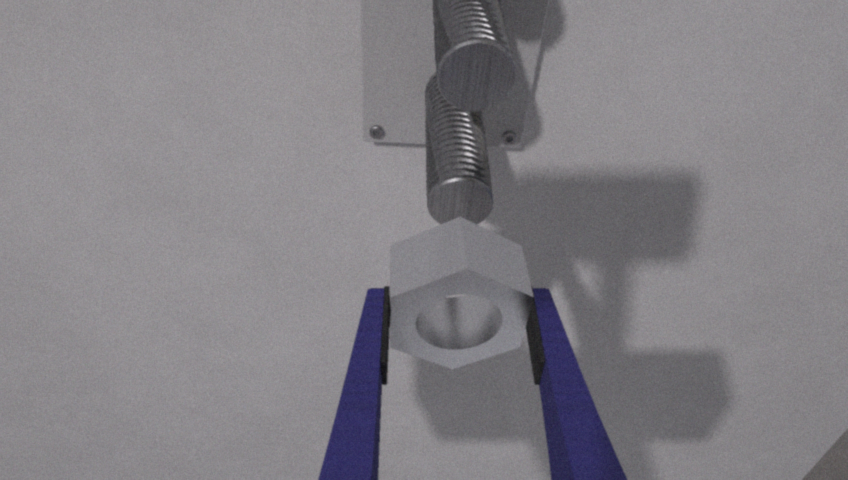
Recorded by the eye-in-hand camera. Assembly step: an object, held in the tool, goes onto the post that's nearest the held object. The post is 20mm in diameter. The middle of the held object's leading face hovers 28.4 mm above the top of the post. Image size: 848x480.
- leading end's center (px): [453, 270]
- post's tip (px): [460, 205]
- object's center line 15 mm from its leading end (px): [458, 316]
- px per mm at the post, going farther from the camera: 2.6
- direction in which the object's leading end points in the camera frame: [-0.04, -0.69, 0.72]
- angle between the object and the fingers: 2 degrees
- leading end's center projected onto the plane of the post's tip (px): [449, 199]
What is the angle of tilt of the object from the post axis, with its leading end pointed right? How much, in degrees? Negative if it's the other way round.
-2
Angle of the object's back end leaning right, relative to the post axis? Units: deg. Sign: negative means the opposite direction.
+2
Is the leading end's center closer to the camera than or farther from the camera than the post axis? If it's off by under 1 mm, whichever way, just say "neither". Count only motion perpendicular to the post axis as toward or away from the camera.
closer
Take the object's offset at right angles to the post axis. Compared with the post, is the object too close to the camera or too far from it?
Too close
